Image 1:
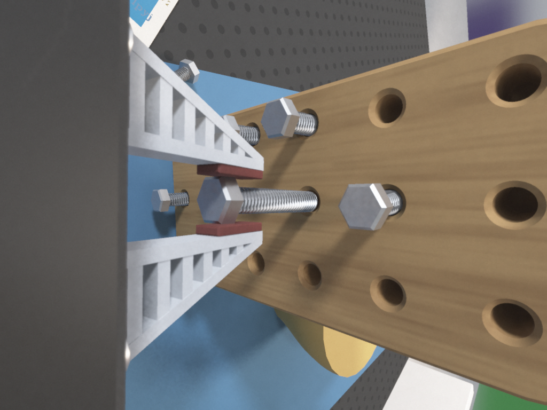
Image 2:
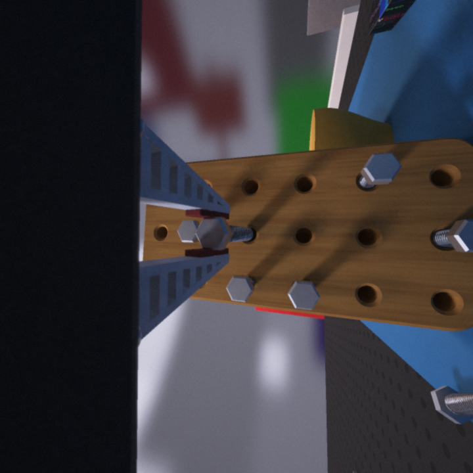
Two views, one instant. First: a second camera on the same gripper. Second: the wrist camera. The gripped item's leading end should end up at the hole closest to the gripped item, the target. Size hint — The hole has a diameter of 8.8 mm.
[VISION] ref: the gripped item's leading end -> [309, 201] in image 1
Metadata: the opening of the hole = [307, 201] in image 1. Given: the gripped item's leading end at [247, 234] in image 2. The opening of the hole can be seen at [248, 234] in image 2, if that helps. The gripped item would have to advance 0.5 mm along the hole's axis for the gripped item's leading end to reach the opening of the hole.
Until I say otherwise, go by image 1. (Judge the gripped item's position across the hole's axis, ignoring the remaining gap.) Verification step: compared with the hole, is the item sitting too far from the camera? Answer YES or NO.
NO
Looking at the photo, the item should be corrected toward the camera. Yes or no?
No
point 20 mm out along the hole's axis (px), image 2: [239, 231]
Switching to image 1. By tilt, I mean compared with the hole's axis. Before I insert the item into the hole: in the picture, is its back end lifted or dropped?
Lifted
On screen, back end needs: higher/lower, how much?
Lower, 3.8°
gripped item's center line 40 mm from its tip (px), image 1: [229, 200]
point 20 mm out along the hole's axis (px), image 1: [271, 204]
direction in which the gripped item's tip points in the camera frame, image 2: [0.35, -0.01, 0.94]
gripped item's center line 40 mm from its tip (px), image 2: [217, 233]
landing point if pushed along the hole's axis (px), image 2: [247, 234]
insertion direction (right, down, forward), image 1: [0.70, -0.07, 0.72]
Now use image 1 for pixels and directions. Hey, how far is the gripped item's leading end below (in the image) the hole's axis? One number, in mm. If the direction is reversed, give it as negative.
0.2
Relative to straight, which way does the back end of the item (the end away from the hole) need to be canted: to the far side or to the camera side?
Far side
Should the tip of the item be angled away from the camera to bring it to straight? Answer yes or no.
no
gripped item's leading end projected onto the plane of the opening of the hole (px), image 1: [310, 201]
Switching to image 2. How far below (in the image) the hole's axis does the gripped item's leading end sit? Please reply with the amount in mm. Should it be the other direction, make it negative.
-0.1
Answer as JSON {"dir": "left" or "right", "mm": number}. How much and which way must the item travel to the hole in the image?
{"dir": "right", "mm": 1.1}
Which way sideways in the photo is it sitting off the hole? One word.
left
